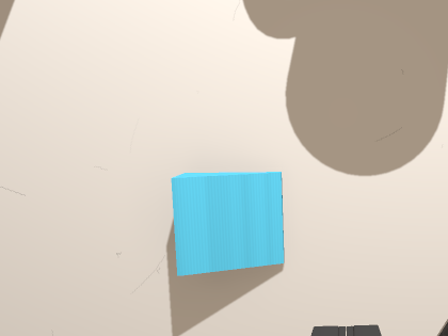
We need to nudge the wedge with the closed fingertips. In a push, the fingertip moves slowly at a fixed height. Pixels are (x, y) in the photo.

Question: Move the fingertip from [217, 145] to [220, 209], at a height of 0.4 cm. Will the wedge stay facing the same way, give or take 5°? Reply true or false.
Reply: true
